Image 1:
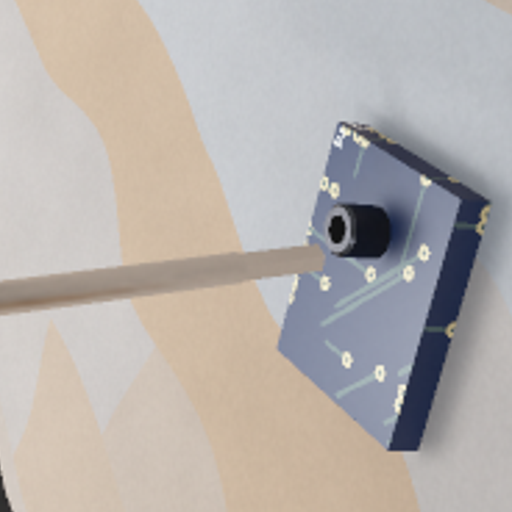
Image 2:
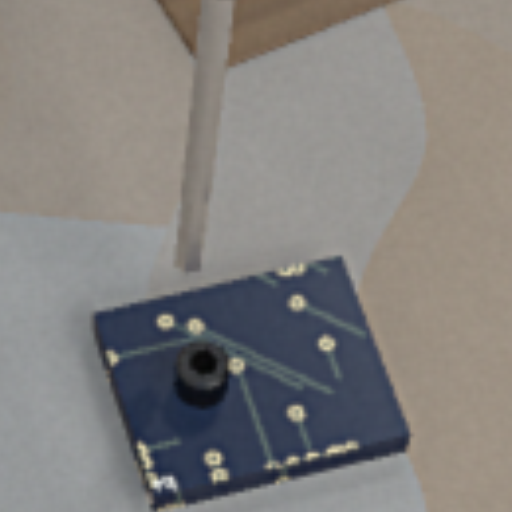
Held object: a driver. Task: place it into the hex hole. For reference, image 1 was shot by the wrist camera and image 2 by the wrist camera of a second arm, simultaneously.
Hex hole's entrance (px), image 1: (337, 229)
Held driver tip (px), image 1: (316, 257)
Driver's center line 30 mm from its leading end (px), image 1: (60, 290)
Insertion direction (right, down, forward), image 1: [0.92, 0.12, 0.37]
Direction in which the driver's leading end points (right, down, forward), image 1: [0.86, -0.02, 0.51]
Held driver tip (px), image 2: (188, 264)
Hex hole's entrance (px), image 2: (203, 362)
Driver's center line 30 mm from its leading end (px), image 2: (213, 43)
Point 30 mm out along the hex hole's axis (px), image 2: (220, 199)
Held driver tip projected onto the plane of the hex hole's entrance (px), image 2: (184, 301)
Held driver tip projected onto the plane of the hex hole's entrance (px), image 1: (376, 261)

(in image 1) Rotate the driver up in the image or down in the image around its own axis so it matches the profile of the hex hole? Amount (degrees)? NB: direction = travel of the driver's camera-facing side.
Can't tell exactly from this view: probably between 28° up and 5° down. A closer look or another angle would help.

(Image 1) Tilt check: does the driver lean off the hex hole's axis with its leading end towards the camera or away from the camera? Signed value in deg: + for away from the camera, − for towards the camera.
8

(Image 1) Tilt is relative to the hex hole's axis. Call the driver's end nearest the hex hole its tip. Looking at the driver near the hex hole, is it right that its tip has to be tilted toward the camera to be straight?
Yes

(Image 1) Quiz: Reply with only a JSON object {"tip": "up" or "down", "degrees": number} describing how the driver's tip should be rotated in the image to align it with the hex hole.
{"tip": "down", "degrees": 8}

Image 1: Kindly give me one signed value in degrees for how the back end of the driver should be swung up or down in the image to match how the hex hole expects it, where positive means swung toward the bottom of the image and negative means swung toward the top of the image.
-8°

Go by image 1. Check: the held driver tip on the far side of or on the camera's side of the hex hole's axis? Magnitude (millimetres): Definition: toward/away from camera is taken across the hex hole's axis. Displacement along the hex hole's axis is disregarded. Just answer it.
Camera's side, 6.8 mm

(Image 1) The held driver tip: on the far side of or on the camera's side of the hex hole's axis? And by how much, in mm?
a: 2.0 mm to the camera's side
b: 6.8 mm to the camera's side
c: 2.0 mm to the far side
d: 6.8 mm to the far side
b

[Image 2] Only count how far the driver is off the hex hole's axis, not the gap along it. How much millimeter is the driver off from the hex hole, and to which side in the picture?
2.5 mm to the left

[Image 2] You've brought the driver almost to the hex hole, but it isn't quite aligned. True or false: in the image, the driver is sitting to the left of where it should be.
True
